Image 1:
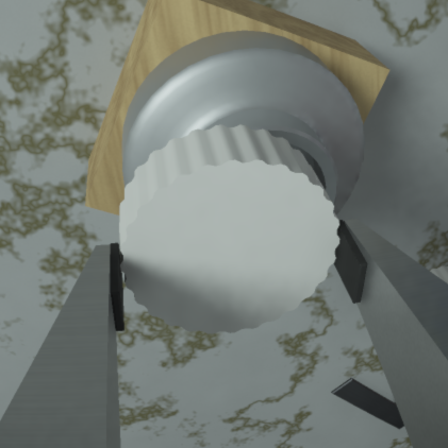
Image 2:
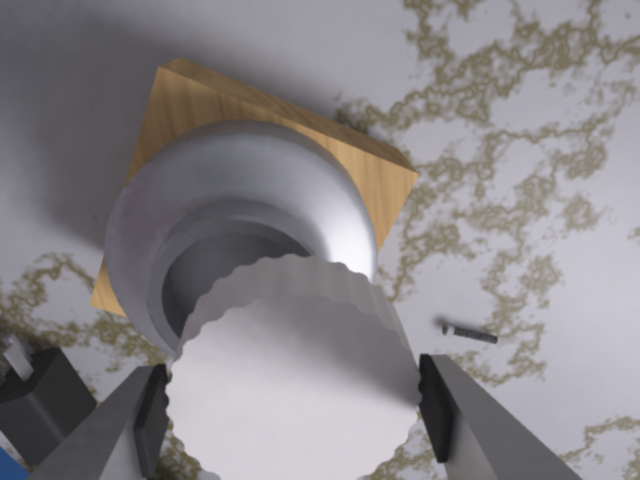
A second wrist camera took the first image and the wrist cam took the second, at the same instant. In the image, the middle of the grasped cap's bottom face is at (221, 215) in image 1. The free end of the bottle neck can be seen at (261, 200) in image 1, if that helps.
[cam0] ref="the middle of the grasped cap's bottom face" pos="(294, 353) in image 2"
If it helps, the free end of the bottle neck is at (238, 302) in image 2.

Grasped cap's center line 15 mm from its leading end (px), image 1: (230, 248)
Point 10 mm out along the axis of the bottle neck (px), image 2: (235, 322)
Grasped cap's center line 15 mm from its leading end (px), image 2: (295, 394)
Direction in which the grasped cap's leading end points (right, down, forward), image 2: [-0.06, -0.40, 0.91]
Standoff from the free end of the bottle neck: 15.0 mm
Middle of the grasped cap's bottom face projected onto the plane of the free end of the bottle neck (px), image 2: (293, 320)
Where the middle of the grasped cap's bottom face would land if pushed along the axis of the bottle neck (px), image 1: (213, 186)
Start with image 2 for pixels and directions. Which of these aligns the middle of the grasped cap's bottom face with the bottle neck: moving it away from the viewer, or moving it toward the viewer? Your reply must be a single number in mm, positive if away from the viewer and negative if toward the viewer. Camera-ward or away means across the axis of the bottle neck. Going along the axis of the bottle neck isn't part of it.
-5.1
